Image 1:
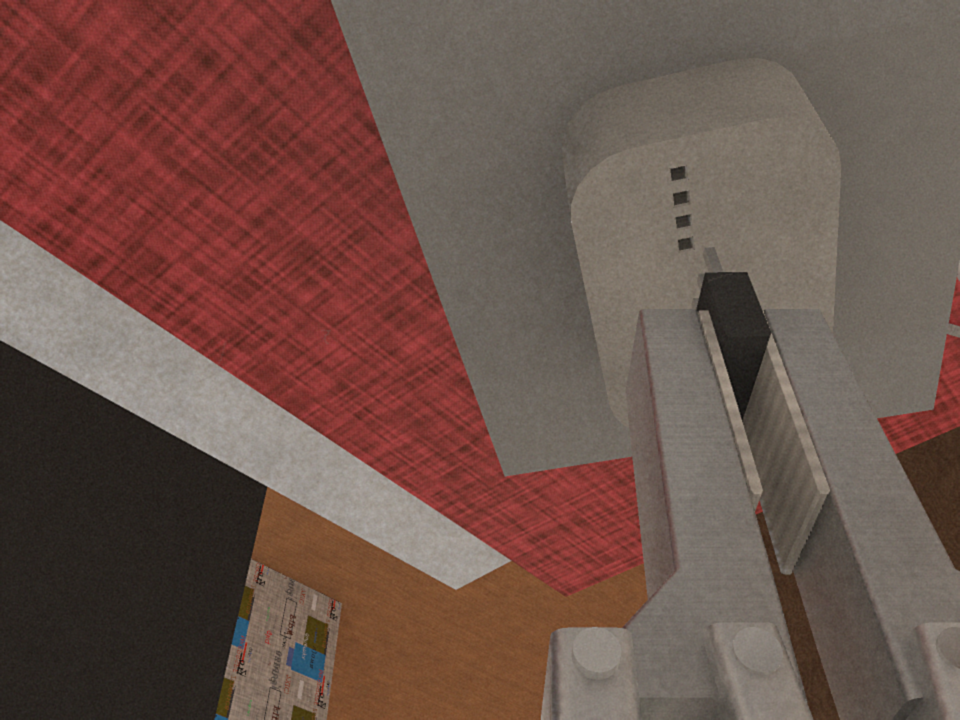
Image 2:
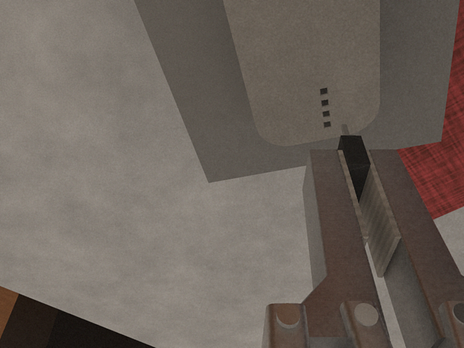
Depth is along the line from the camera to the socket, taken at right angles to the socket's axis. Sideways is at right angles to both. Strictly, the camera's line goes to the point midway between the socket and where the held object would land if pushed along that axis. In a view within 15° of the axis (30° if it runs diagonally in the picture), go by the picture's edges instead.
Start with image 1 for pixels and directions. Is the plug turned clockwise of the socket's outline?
Yes.

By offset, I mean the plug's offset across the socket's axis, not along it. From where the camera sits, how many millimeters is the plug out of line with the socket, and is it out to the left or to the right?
1.0 mm, to the left
